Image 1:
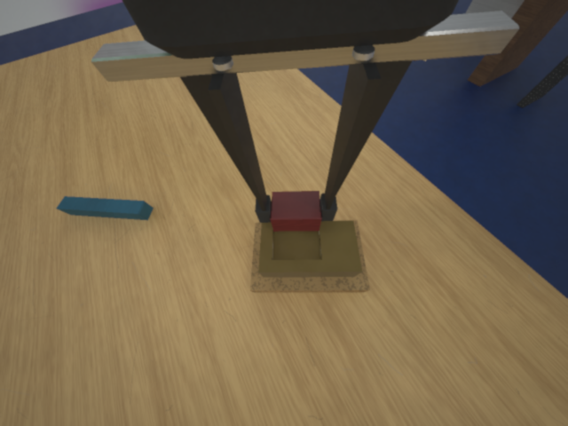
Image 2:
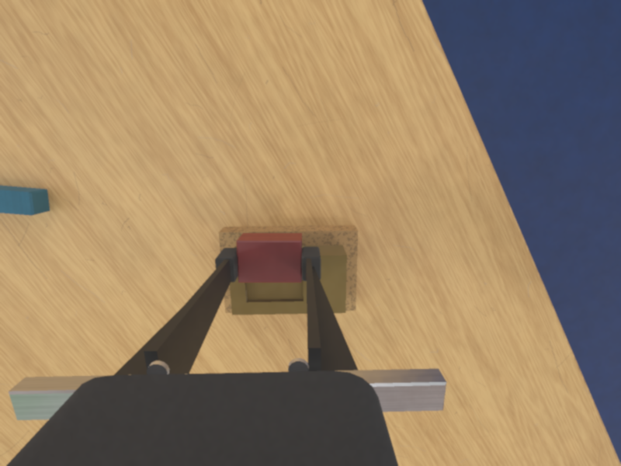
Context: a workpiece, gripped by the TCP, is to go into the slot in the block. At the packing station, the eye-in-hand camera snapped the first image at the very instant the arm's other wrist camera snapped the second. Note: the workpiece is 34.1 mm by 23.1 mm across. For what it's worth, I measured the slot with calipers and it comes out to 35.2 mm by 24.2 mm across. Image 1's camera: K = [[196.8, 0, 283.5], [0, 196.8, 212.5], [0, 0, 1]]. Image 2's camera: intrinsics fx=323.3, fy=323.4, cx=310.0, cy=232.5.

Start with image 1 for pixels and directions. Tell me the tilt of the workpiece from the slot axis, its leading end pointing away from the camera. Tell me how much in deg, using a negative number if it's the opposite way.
-2
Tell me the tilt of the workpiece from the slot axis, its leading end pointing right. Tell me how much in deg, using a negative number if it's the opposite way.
0
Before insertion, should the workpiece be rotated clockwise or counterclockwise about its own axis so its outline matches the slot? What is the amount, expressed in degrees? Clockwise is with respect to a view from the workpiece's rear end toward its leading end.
counterclockwise, 1°
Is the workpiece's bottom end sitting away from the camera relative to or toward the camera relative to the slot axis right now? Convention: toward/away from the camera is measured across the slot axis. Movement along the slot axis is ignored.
away
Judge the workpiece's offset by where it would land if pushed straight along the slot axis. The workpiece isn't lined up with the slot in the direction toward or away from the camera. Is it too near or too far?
Too far
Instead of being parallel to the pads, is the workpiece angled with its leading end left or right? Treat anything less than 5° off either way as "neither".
neither
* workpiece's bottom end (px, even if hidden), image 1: [296, 218]
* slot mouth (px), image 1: [296, 243]
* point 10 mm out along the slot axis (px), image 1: [296, 238]
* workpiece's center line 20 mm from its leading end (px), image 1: [295, 204]
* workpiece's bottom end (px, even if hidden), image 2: [273, 252]
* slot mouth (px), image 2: [274, 283]
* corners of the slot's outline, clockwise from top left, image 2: [243, 265], [302, 264], [303, 301], [246, 302]
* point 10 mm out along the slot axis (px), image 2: [272, 290]
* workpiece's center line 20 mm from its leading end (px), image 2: [269, 262]
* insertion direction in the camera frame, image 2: [-0.02, -0.25, 0.97]
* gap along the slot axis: 0.7 mm
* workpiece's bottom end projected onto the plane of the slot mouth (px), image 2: [273, 251]
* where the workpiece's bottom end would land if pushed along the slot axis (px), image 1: [296, 218]
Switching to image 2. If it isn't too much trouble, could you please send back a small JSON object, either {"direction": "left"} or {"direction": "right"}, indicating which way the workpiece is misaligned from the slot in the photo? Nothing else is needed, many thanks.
{"direction": "left"}
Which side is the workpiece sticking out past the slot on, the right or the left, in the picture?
left
